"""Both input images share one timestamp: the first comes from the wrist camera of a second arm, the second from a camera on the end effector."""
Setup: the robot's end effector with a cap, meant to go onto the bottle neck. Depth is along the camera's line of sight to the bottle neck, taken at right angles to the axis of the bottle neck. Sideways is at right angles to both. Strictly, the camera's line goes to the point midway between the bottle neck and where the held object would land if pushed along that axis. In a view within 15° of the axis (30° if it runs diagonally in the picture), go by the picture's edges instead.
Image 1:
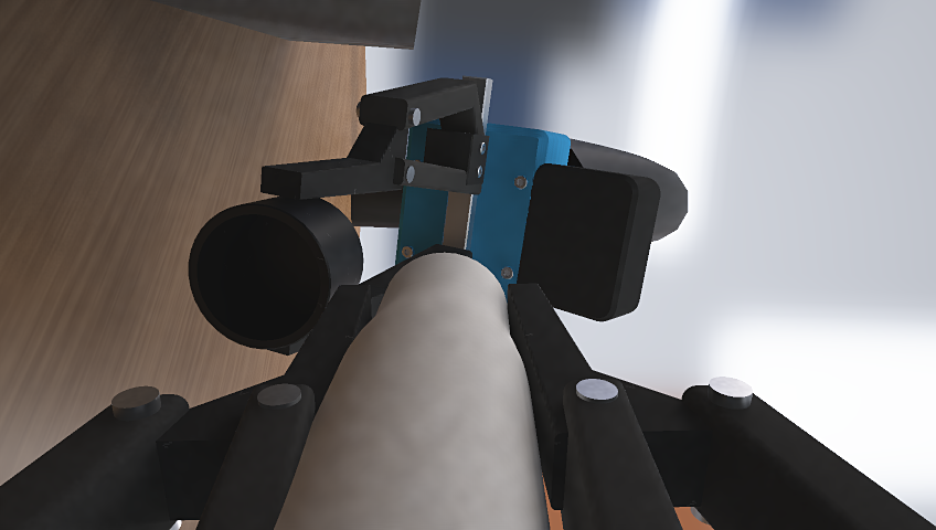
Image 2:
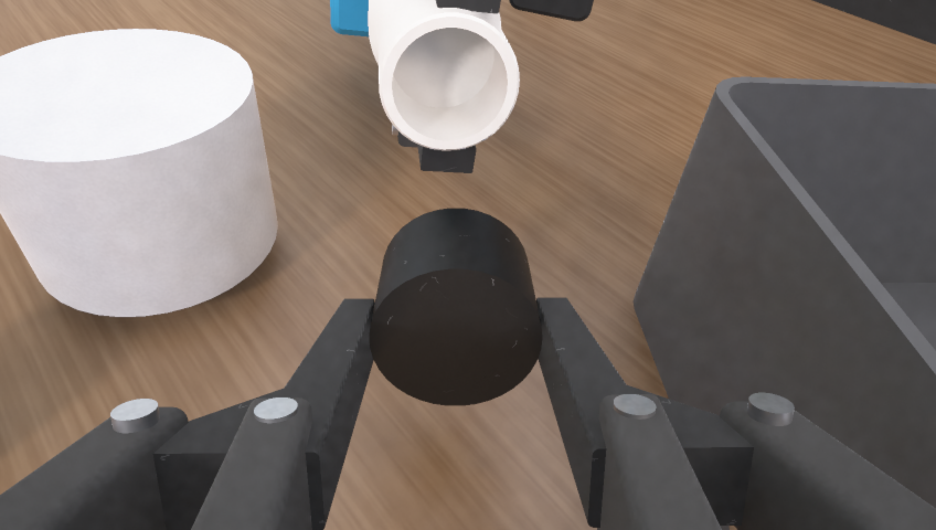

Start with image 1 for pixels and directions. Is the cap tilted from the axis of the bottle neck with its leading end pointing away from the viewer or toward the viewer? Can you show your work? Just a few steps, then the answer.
Leading end at [258, 278]
20 mm back along its center line: [298, 258]
If it were straight, that would be at [289, 248]
The difference has a component of 4.2 px away from the viewer
At about 4.14 px/mm, that's 4.2 / 4.14 = 1.0 mm
Its rear end leans asin(1.0 / 20) = 3° that way, so its leading end points toward the viewer
Final answer: toward
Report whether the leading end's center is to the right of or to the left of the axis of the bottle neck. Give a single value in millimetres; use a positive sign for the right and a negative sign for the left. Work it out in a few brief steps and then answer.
Leading end at [258, 278], bottle neck at [445, 311]
Gap along the axis ≈ 3.4 mm
Pushed straight on, it lands at [251, 284]
Its miss has a component of 181.2 px to the left
Scale that way ≈ 5.4 px/mm
Offset = 181.2 / 5.4 = 33.6 mm
Final answer: -33.6
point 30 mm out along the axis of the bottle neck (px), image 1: [452, 261]
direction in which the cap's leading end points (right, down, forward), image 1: [-0.12, 0.20, -0.97]
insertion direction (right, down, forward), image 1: [-0.02, 0.31, -0.95]
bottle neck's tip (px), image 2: [450, 87]
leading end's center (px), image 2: [455, 273]
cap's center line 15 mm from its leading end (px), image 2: [455, 318]
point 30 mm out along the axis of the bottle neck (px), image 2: [474, 177]
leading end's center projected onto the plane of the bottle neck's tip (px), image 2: [453, 262]
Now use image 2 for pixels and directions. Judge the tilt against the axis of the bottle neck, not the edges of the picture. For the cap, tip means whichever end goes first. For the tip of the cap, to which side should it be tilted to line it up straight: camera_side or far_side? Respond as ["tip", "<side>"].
["tip", "camera_side"]
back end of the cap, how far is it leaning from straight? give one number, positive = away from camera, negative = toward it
-7°
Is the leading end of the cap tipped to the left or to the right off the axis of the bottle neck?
right
